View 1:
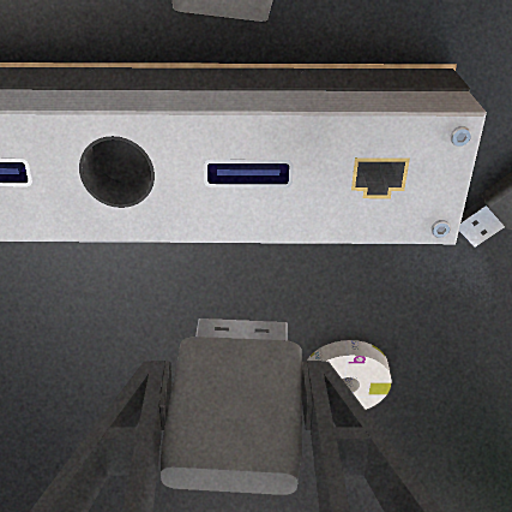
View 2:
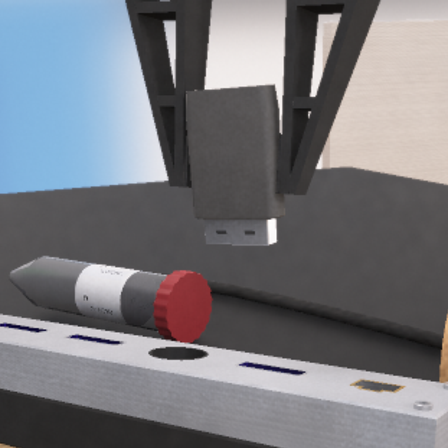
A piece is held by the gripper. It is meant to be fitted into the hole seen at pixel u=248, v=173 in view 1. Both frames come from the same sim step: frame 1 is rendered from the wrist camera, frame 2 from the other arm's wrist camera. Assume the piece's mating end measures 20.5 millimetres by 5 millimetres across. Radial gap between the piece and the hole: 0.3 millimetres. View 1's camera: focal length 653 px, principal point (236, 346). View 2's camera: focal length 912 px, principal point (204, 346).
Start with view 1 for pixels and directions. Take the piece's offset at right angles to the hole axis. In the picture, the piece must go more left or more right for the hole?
More right
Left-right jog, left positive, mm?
-1.2 mm
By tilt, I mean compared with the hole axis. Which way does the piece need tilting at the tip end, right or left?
Left
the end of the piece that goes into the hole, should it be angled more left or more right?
left
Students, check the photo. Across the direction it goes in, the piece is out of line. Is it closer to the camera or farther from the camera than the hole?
Farther
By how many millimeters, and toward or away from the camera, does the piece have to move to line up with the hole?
20.2 mm toward the camera.
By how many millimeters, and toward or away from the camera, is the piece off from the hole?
20.2 mm away from the camera.
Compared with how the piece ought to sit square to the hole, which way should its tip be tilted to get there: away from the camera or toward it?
Away from the camera
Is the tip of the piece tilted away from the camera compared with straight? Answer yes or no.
no
